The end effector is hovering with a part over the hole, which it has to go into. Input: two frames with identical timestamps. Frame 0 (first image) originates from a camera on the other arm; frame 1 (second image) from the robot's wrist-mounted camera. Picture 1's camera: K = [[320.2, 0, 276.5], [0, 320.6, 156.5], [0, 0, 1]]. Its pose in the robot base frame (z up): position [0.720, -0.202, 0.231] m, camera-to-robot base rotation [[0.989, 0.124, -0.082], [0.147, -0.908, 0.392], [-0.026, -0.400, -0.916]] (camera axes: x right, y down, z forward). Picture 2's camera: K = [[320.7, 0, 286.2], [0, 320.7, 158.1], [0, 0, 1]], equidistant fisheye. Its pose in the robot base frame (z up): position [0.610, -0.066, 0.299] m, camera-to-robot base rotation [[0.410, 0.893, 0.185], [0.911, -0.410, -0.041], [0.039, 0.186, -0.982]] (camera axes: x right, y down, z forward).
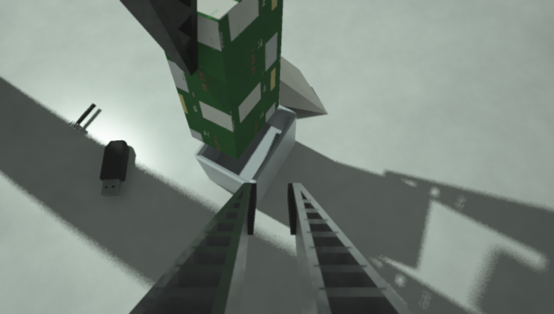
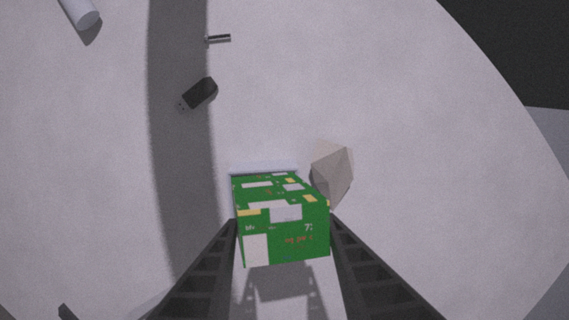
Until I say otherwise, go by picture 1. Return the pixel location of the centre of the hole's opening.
(246, 134)

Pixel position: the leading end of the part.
(237, 121)

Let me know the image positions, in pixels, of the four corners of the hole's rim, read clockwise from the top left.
(244, 93), (290, 115), (249, 180), (200, 154)

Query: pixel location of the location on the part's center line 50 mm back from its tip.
(229, 57)

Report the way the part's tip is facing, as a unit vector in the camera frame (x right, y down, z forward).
[-0.02, 0.55, 0.83]

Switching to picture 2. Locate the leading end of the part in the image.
(263, 194)

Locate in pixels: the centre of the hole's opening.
(264, 196)

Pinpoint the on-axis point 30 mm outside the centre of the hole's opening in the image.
(263, 208)

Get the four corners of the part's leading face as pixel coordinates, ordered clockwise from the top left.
(230, 177), (292, 171), (294, 210), (234, 217)

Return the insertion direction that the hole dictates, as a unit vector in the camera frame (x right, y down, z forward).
[-0.04, -0.19, 0.98]

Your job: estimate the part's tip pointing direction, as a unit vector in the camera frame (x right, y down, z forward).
[-0.21, -0.13, 0.97]

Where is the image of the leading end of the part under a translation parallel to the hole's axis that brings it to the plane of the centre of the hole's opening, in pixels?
(263, 190)

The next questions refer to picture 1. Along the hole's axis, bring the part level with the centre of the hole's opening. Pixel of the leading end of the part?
(239, 131)

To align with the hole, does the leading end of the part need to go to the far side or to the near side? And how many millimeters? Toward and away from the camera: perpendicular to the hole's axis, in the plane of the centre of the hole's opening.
near side, 4 mm

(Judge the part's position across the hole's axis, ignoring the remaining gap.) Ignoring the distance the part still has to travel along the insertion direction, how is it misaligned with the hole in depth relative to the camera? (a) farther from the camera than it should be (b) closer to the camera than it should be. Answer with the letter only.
a

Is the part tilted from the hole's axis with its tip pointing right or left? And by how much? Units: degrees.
left, 5°

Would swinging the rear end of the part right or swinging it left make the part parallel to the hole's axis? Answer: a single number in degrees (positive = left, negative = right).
5

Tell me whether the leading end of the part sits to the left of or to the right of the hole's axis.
left

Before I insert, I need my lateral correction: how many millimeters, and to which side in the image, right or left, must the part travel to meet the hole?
4 mm, right

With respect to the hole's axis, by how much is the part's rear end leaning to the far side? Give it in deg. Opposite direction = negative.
9
